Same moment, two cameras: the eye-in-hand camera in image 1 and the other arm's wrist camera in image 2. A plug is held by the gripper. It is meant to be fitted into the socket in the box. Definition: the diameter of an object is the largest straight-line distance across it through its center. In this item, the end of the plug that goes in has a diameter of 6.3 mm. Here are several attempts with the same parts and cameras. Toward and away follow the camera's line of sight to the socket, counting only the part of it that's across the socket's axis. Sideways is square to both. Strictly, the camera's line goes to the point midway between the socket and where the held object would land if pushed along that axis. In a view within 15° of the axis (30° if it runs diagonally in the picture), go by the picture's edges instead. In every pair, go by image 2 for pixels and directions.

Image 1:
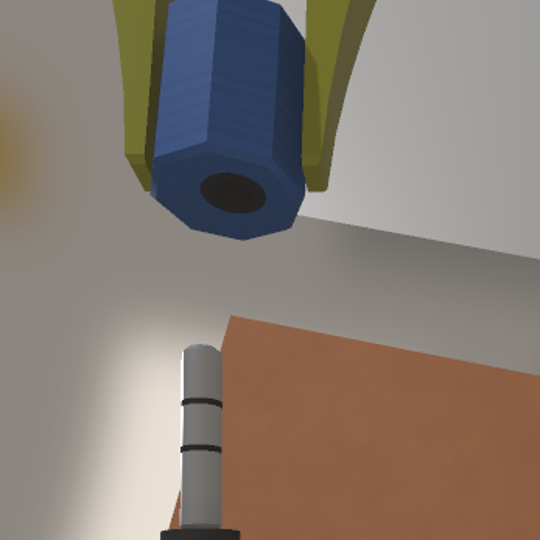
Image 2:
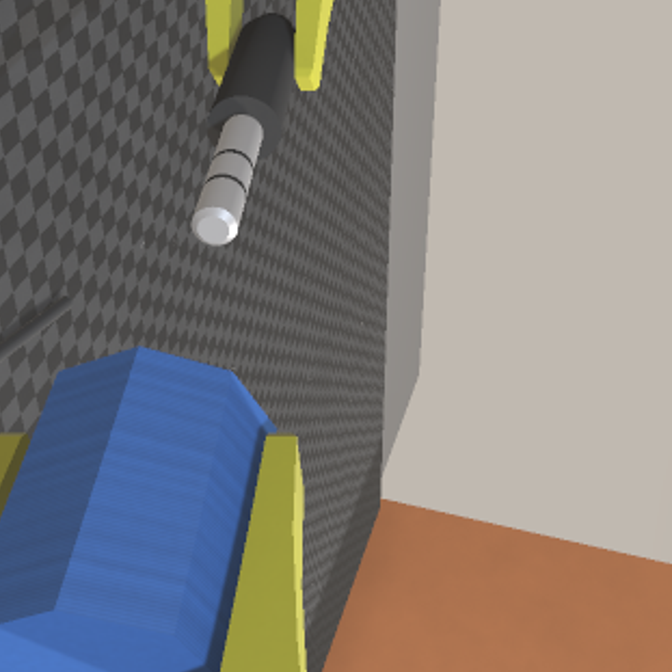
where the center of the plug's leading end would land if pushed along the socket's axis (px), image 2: (166, 398)
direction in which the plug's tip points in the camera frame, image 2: [0.03, 0.50, -0.87]

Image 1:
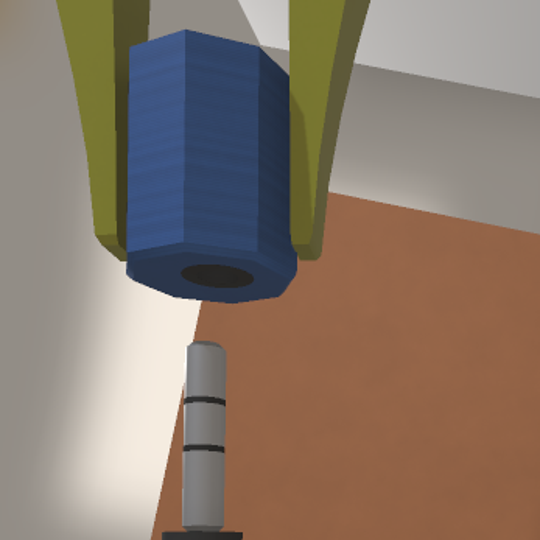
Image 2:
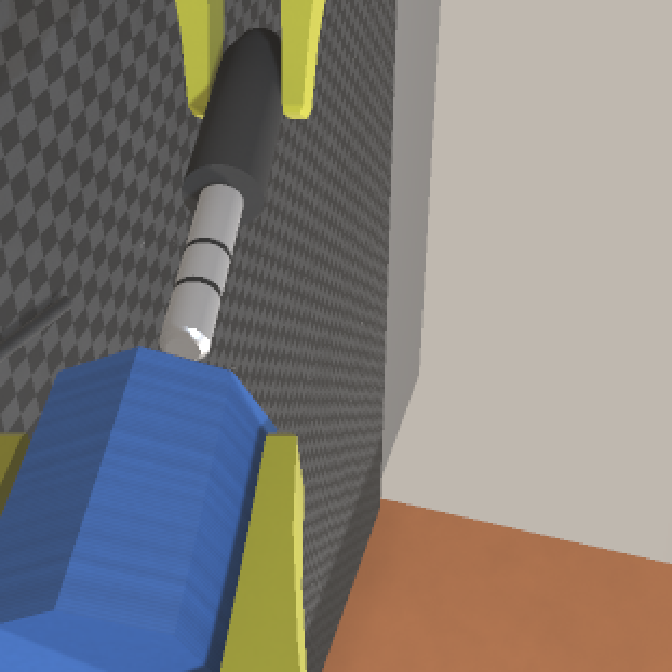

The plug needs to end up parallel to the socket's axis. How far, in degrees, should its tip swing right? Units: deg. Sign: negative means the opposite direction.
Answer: -1
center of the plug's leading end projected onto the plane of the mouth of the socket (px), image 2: (164, 416)
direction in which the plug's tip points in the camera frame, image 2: [0.00, 0.63, -0.78]

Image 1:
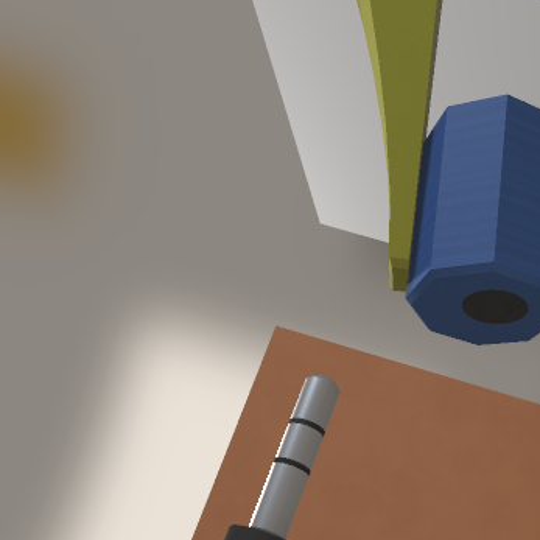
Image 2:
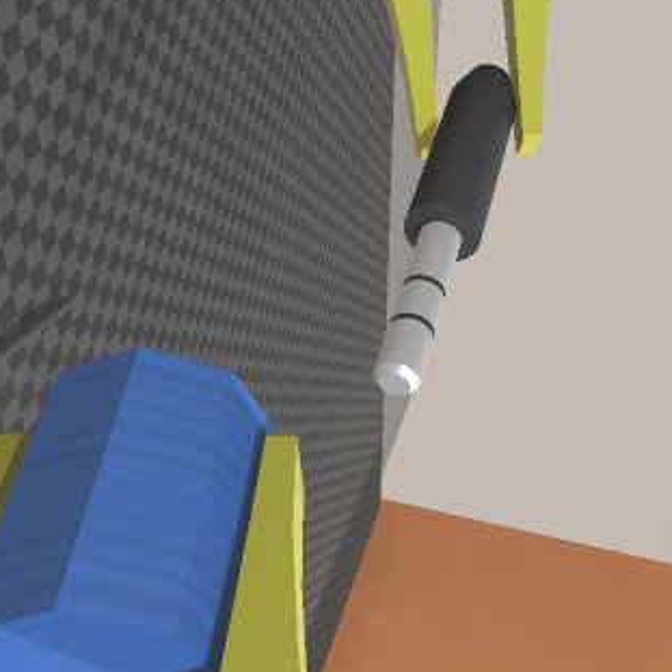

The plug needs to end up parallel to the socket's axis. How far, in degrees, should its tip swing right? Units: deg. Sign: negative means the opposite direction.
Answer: 11
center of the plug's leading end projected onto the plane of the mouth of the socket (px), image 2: (389, 462)
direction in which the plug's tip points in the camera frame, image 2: [-0.20, 0.62, -0.76]

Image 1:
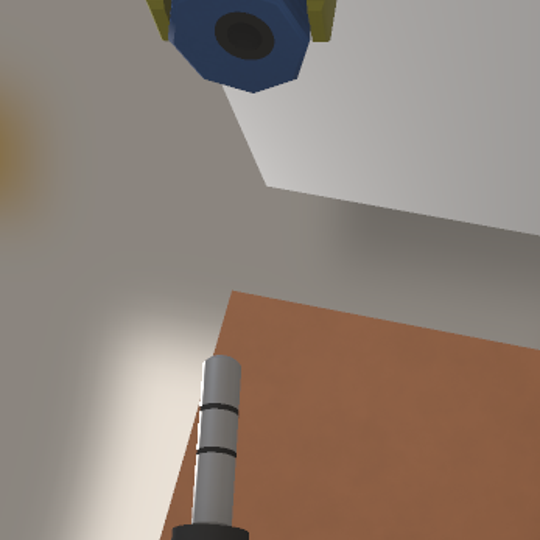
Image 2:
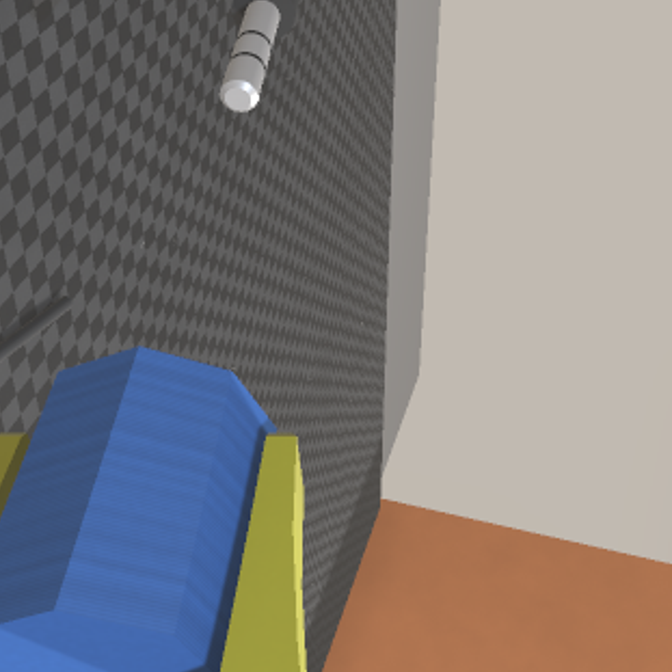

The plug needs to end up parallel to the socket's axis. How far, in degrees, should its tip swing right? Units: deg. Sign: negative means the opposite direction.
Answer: 0
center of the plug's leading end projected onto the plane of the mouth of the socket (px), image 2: (145, 411)
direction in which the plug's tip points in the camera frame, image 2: [0.00, 0.60, -0.80]

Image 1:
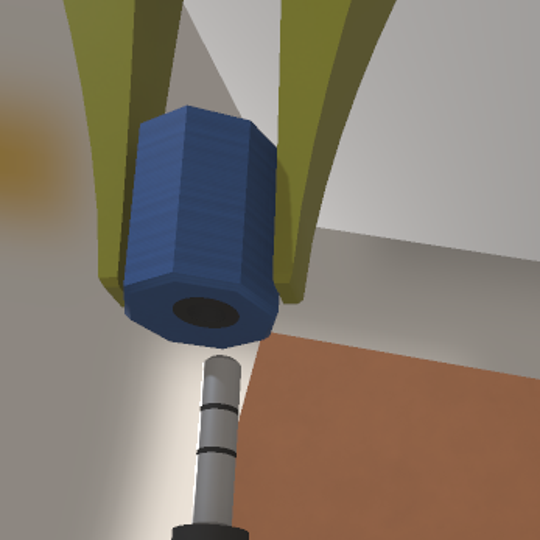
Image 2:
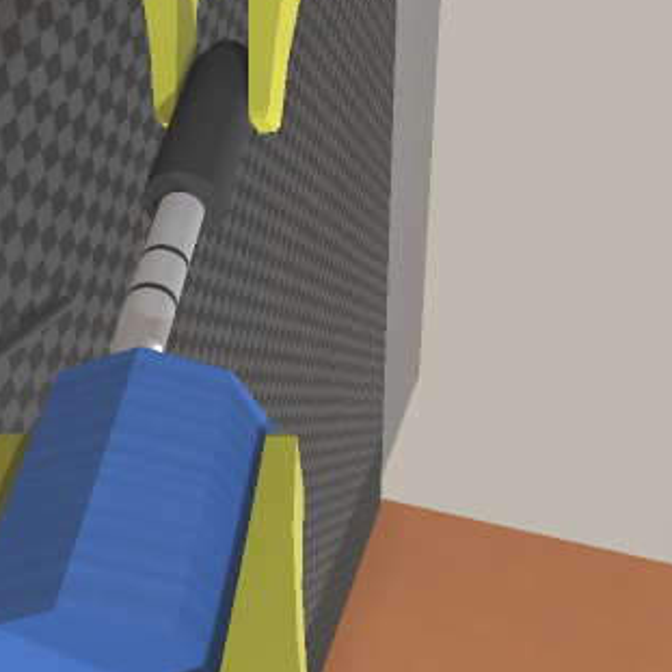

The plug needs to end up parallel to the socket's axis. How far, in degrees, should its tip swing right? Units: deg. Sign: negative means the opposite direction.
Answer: 0
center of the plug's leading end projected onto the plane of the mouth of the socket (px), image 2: (116, 412)
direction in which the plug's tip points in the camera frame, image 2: [0.00, 0.60, -0.80]

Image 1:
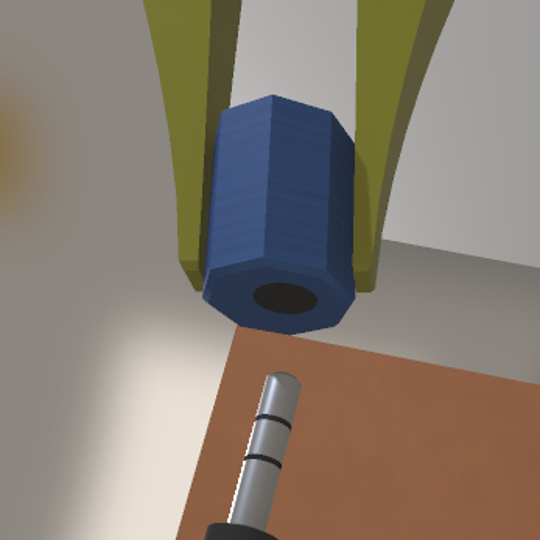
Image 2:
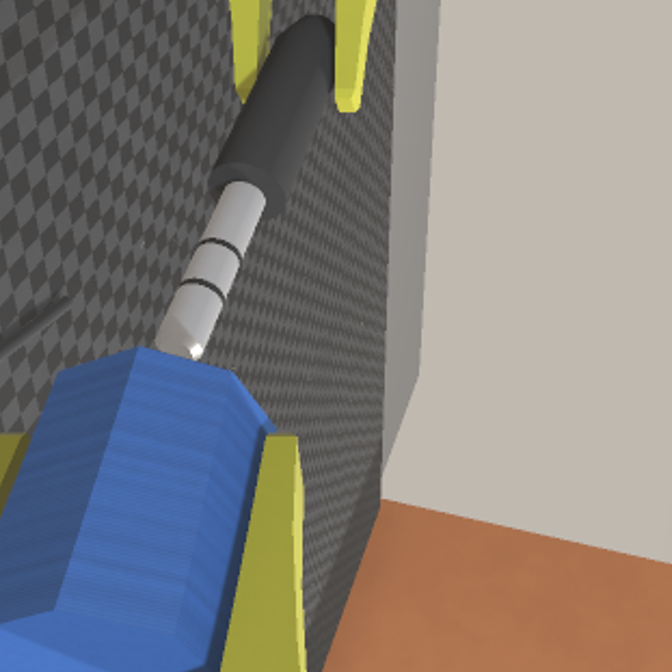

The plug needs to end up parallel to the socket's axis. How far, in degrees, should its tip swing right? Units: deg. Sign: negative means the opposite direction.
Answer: 7
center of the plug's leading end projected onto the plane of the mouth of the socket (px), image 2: (152, 434)
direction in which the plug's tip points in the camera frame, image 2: [-0.16, 0.67, -0.72]
